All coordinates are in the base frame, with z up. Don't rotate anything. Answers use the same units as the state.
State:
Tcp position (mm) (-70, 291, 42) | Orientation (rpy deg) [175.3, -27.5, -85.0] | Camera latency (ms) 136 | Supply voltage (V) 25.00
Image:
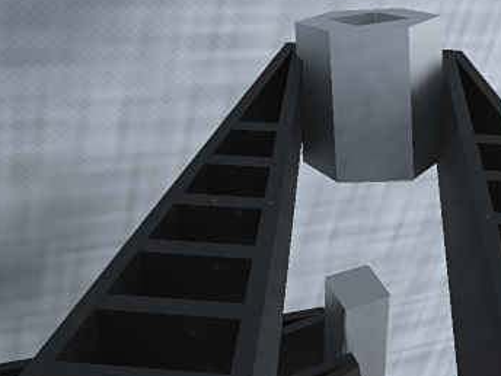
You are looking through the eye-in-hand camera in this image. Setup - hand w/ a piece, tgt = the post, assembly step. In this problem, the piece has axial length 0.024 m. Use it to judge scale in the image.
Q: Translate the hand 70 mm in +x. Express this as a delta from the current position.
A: (70, 0, 0)
